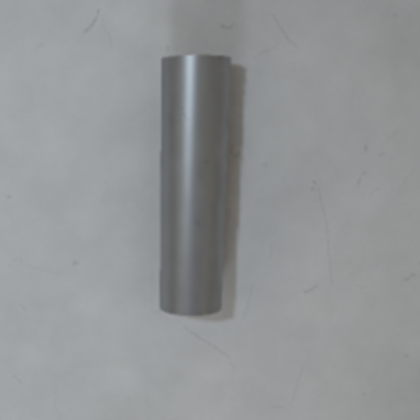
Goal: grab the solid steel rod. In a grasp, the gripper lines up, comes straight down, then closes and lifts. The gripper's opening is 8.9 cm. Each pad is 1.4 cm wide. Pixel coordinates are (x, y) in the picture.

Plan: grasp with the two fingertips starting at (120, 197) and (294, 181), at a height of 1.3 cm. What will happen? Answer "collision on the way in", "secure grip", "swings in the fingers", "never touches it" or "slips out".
secure grip
